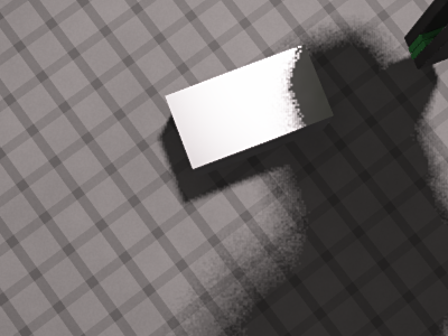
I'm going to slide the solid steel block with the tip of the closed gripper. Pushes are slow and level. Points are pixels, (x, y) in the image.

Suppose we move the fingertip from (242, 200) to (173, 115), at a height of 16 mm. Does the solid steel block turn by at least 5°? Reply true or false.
true
